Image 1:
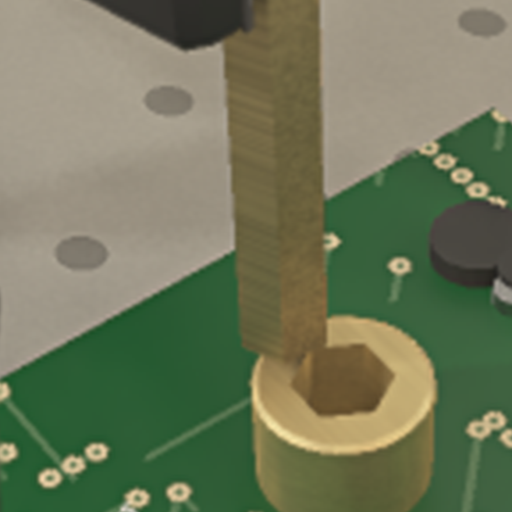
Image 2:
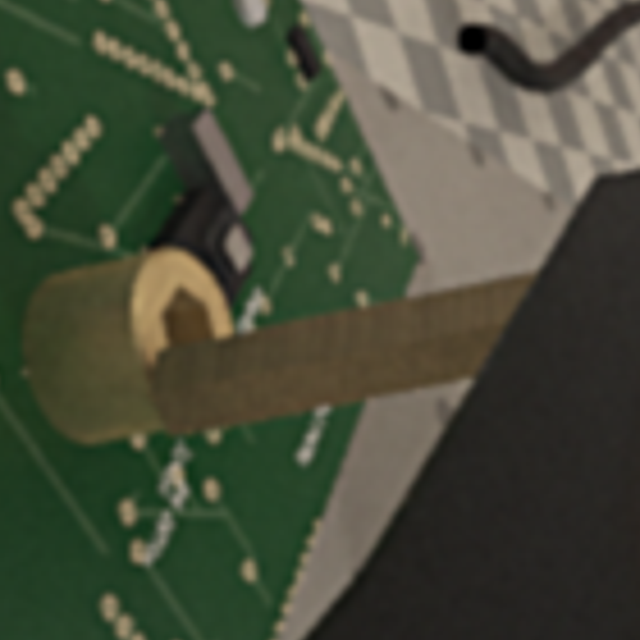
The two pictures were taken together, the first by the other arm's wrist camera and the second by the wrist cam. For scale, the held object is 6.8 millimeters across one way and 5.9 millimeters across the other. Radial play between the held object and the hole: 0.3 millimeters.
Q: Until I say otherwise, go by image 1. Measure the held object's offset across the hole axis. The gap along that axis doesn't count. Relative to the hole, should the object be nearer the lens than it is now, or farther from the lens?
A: Nearer
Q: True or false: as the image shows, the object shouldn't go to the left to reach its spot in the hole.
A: True
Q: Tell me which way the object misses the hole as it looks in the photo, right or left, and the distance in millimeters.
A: Left, 3.9 millimeters
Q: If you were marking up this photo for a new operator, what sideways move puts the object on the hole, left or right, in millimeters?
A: Right, 3.9 mm
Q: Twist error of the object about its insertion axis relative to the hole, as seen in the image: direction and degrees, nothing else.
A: counterclockwise 23°
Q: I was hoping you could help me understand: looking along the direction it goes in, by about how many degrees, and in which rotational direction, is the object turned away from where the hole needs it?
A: 23° counterclockwise
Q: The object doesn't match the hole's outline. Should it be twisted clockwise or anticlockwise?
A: clockwise
